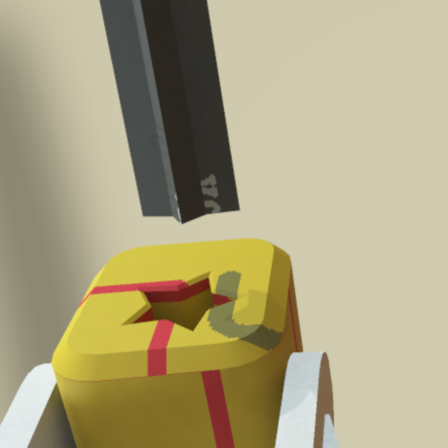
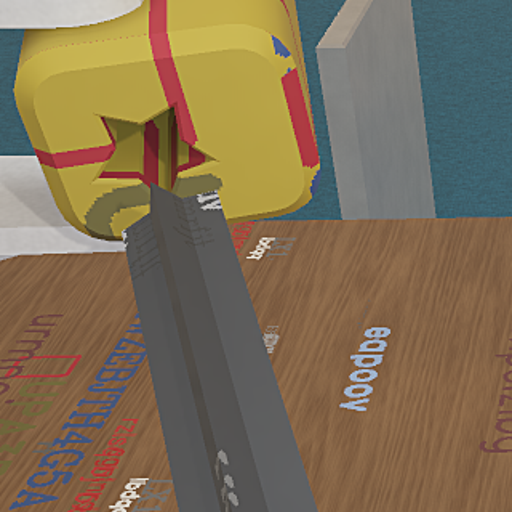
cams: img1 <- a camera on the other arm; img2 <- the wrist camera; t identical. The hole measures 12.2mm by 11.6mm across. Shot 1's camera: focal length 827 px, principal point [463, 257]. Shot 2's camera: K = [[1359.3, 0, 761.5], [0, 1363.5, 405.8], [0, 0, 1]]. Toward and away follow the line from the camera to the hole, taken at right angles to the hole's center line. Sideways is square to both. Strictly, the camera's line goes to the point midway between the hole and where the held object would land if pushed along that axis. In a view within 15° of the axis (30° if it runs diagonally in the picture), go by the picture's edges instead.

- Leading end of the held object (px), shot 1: [195, 208]
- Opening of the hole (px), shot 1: [182, 300]
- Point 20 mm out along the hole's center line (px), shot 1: [147, 132]
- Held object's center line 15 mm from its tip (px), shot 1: [171, 70]
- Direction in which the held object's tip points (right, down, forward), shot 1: [0.06, 0.93, 0.35]
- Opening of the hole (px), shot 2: [151, 155]
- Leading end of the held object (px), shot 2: [177, 223]
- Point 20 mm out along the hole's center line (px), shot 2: [148, 253]
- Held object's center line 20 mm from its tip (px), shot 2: [204, 324]
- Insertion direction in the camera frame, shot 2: [-0.31, -0.62, 0.72]
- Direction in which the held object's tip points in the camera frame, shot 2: [-0.43, -0.58, 0.69]
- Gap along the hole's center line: 1.03 cm
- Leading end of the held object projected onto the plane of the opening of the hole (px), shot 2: [177, 174]
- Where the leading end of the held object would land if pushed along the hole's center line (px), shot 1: [211, 290]
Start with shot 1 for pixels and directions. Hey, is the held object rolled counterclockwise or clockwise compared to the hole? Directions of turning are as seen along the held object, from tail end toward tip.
Clockwise
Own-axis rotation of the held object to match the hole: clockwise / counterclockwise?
Counterclockwise
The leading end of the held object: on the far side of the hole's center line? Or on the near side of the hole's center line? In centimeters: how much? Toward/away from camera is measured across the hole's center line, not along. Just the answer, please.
0.13 cm to the far side
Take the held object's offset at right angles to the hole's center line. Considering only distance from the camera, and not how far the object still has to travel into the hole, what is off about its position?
It is too far from the camera
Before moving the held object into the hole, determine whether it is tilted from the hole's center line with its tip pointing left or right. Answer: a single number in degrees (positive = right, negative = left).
-1
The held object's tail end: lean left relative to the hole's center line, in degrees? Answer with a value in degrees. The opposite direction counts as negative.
-1
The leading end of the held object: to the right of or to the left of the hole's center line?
Right
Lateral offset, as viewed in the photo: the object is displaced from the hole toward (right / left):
Right
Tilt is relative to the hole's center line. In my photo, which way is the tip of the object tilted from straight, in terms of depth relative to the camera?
Toward the camera
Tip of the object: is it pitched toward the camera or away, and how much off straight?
Toward, 7°
